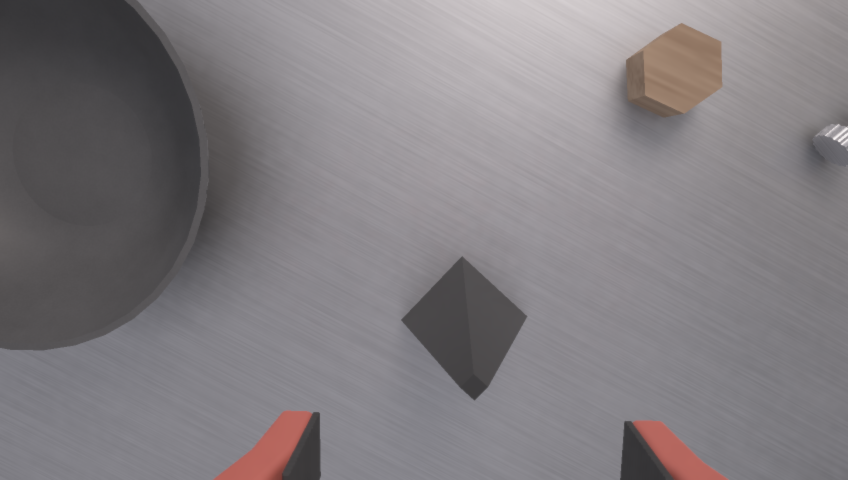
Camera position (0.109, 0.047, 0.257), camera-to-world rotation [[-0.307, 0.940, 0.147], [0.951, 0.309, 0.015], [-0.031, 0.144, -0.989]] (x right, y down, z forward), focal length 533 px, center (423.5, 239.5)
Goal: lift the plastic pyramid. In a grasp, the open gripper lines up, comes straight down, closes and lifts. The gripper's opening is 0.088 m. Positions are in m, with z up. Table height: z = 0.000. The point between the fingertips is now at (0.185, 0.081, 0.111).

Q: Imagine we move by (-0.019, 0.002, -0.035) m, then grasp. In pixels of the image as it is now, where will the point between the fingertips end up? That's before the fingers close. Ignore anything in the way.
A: (486, 349)

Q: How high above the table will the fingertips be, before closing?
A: 0.076 m

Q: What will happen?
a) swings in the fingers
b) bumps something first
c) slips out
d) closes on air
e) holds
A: c
